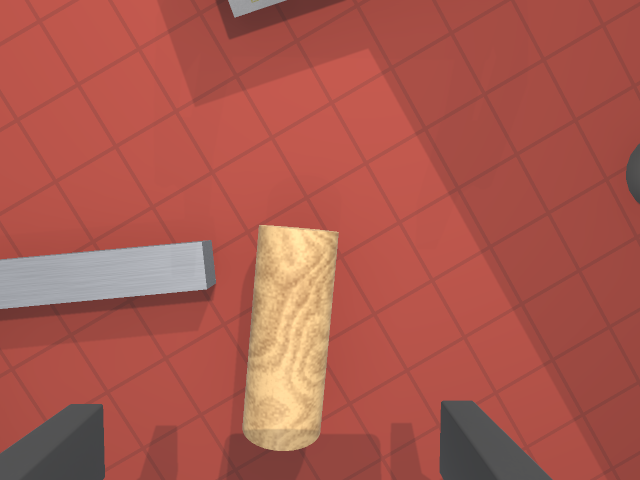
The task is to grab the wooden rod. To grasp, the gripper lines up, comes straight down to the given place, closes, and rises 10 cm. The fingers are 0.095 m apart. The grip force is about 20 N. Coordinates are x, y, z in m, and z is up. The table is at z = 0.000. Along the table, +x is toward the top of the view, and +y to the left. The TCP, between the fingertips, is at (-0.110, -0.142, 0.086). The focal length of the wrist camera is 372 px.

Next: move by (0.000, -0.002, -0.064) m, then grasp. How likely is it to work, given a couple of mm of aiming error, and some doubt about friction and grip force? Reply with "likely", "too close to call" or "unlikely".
too close to call

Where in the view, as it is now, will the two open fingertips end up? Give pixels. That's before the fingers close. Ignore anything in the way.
(187, 356) and (395, 355)

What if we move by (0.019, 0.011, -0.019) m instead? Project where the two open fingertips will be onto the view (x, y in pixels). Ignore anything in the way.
(101, 352) and (389, 350)

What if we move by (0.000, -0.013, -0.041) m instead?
(196, 379) and (437, 377)

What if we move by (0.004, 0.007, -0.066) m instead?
(168, 347) and (376, 346)

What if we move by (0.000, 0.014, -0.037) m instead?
(120, 384) and (370, 382)

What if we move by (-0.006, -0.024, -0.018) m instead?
(206, 425) and (490, 422)

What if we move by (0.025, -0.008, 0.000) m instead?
(132, 354) and (470, 352)
